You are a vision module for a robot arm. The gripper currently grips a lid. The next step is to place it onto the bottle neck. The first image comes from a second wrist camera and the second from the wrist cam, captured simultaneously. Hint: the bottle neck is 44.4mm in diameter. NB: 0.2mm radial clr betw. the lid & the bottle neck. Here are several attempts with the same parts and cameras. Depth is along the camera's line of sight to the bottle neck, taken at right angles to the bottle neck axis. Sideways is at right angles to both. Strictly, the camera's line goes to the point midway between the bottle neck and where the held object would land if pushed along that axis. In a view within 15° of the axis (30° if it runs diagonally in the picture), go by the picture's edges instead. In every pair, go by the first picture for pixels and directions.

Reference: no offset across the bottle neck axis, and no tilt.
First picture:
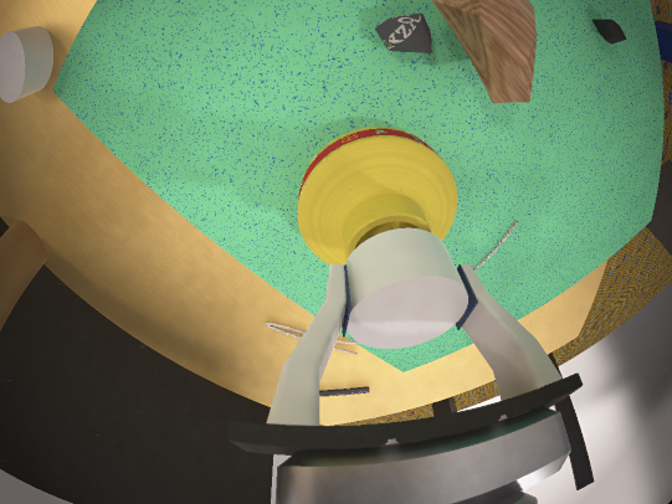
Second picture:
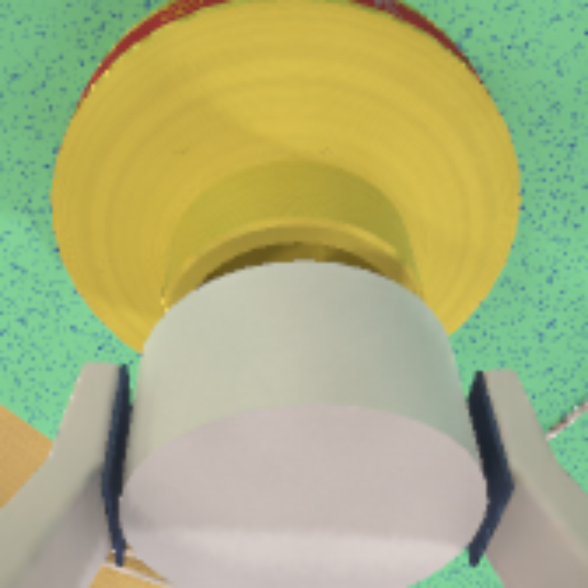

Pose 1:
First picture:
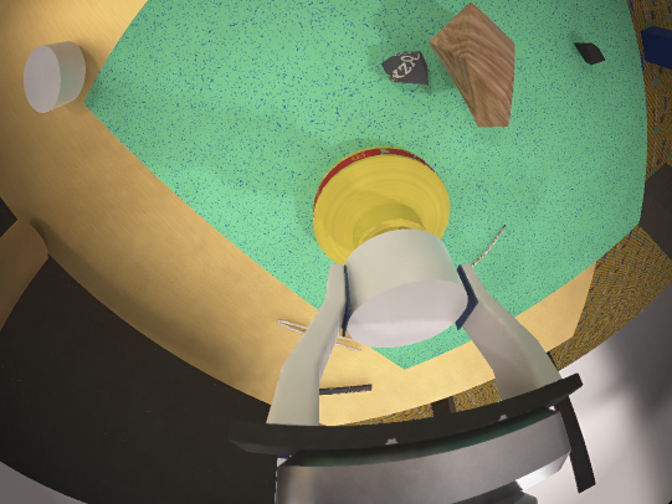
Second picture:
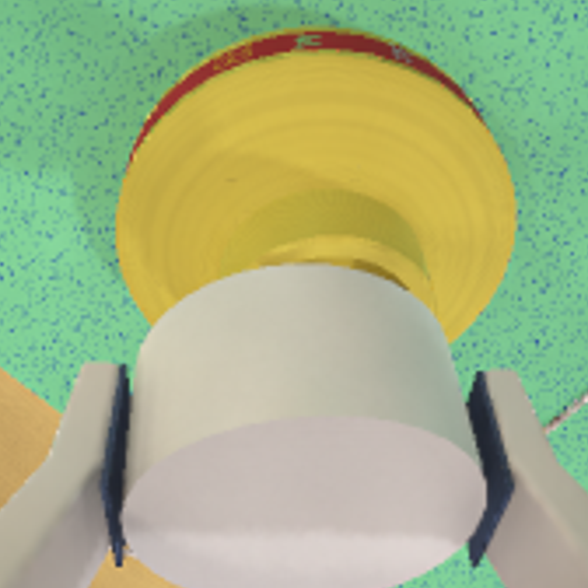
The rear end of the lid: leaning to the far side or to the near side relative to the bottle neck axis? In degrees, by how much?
Far side, 4°
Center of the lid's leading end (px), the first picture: (395, 270)
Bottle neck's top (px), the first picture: (393, 252)
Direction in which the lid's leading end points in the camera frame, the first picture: [-0.03, -0.65, 0.76]

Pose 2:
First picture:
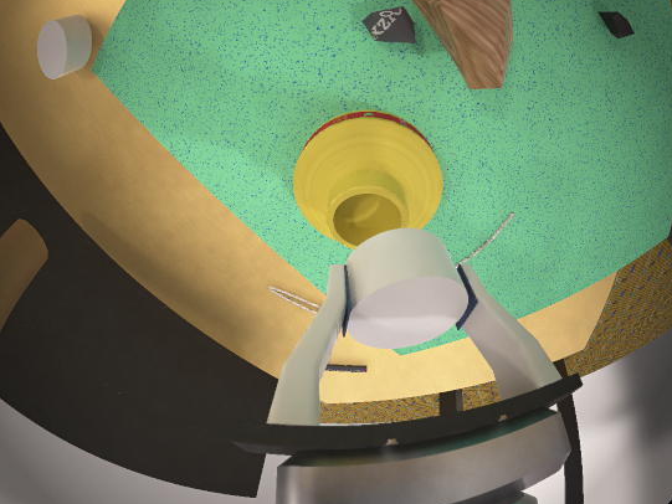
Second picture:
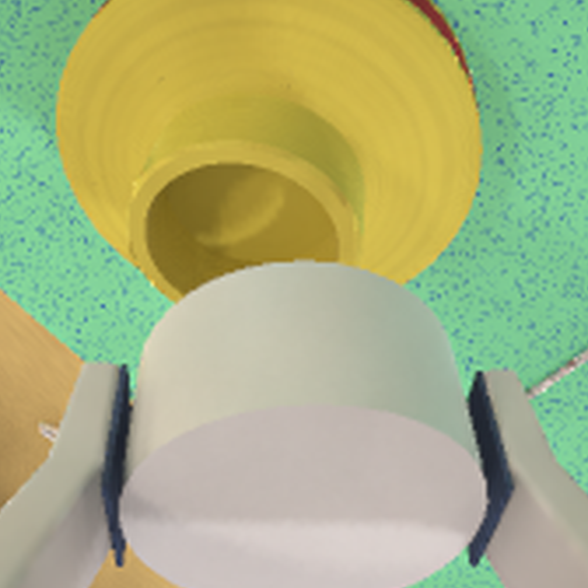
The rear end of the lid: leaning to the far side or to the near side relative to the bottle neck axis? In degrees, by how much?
Near side, 2°
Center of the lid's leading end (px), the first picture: (396, 270)
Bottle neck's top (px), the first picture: (367, 222)
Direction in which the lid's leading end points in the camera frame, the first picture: [0.01, -0.61, 0.79]

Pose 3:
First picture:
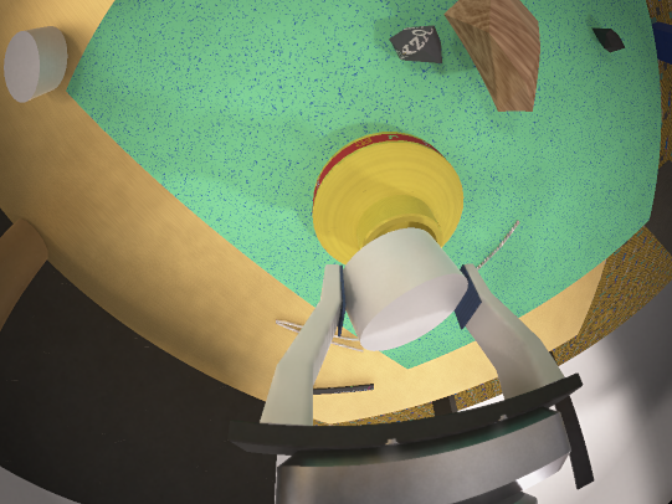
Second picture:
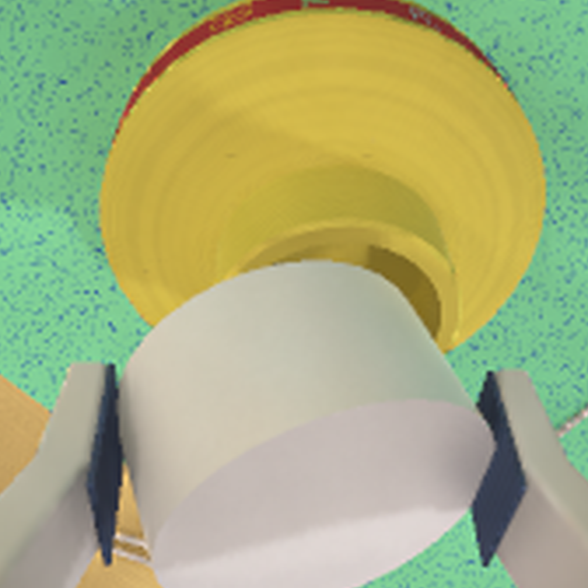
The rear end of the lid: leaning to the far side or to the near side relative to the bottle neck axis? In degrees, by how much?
Far side, 9°
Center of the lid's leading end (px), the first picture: (388, 271)
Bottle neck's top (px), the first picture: (403, 250)
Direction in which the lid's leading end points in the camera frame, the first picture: [-0.29, -0.61, 0.73]

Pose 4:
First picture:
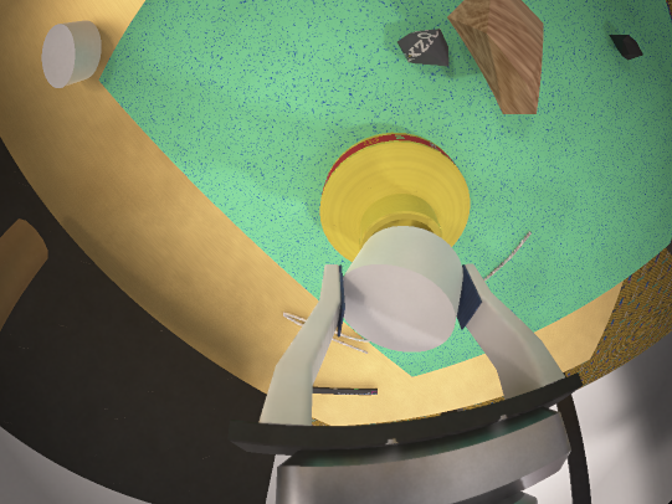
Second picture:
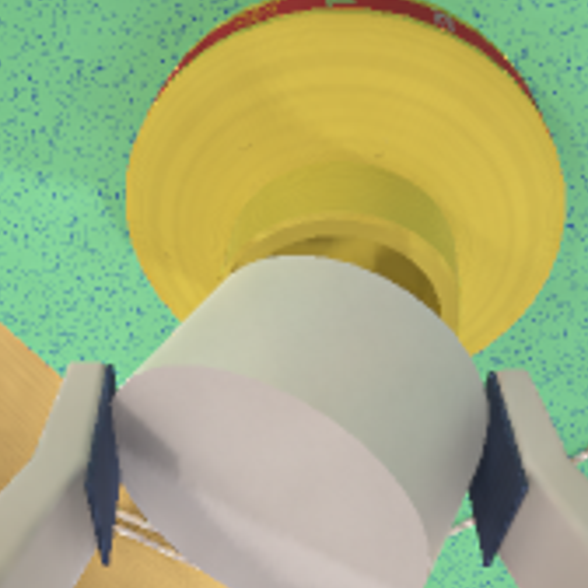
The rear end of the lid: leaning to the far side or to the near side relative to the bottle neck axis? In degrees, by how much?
Near side, 9°
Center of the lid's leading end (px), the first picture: (409, 272)
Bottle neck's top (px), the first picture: (402, 248)
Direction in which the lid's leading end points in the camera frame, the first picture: [0.48, -0.51, 0.71]

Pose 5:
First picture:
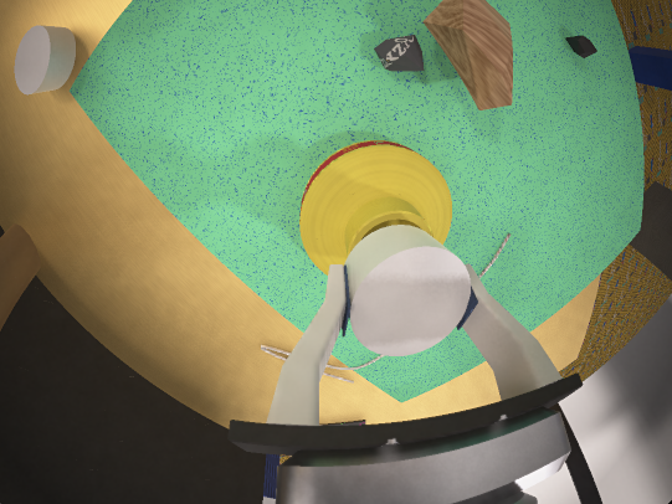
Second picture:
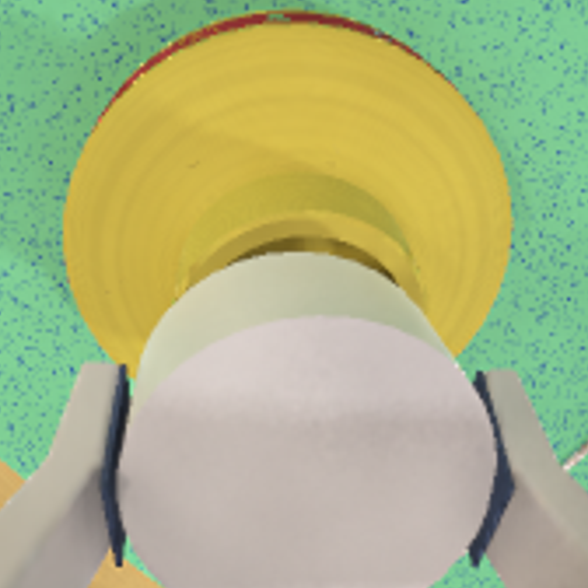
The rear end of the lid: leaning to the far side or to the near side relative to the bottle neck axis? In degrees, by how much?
Near side, 9°
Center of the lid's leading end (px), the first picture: (394, 276)
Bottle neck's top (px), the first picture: (392, 252)
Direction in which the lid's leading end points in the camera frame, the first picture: [-0.04, -0.30, 0.95]
